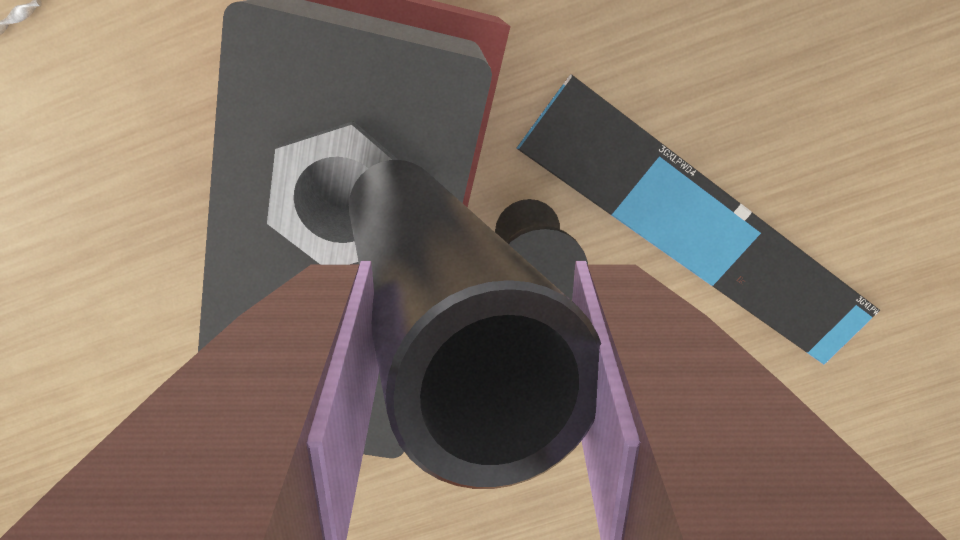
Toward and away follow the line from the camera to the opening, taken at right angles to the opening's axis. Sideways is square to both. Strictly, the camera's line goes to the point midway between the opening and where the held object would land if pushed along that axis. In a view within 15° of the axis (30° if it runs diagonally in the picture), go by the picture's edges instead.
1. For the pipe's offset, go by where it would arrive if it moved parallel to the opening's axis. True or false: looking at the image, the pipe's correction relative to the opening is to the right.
False
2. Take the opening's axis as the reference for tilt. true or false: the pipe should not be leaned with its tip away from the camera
true
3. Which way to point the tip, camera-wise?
Toward the camera.
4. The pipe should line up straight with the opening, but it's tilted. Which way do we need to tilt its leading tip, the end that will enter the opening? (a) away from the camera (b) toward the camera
b
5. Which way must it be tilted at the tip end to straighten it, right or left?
right
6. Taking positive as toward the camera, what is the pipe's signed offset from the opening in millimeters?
+5.7 mm
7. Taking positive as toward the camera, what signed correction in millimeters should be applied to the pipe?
-5.7 mm
